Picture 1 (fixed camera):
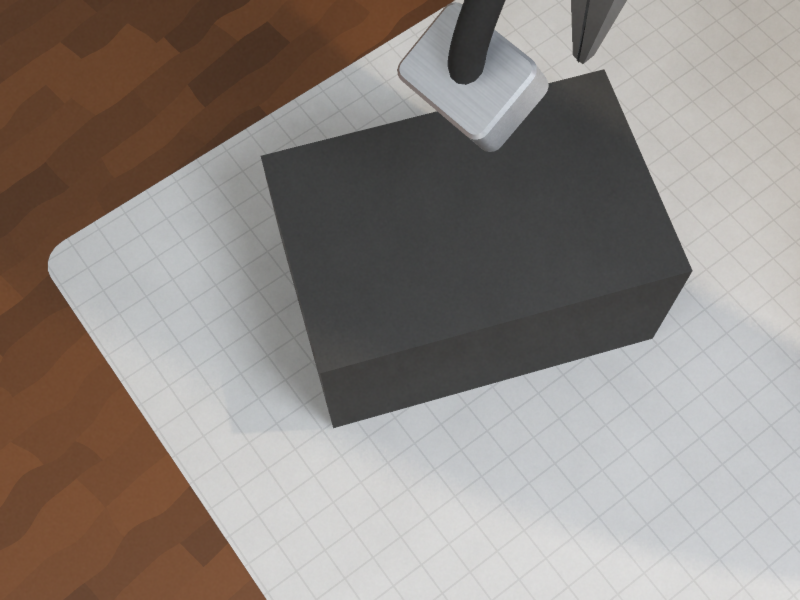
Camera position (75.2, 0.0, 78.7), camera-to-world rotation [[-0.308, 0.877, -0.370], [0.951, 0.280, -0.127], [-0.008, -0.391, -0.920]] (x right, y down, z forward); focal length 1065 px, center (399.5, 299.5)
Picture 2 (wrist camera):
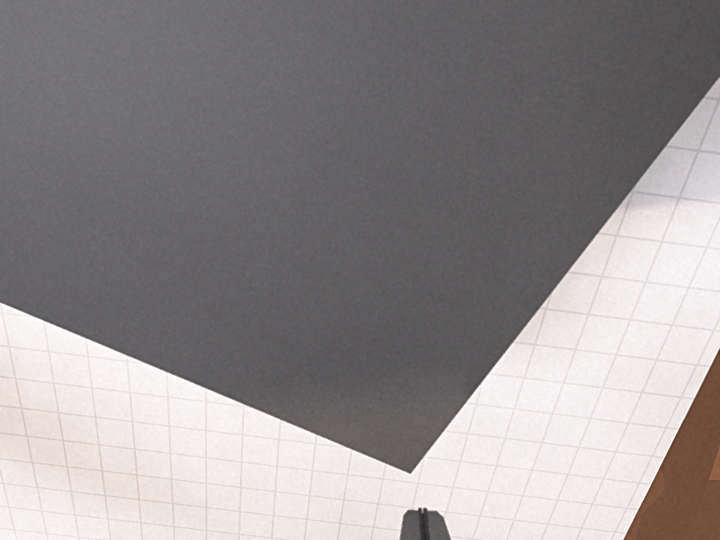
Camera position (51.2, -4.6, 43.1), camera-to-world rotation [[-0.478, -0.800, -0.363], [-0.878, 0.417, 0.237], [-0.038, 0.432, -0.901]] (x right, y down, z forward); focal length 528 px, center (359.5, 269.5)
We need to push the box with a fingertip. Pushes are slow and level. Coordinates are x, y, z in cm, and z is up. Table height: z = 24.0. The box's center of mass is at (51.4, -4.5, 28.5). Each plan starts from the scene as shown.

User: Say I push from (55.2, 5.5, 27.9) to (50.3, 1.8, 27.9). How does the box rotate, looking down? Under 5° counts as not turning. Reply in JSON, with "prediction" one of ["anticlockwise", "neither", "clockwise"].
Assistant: {"prediction": "anticlockwise"}

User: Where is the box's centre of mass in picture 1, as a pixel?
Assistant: (466, 251)

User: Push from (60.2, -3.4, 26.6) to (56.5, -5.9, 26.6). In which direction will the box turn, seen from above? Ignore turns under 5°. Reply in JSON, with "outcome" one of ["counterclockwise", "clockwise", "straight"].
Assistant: {"outcome": "clockwise"}

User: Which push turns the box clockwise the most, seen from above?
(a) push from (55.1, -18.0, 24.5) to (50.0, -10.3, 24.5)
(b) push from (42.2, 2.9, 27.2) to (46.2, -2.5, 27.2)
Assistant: (a)
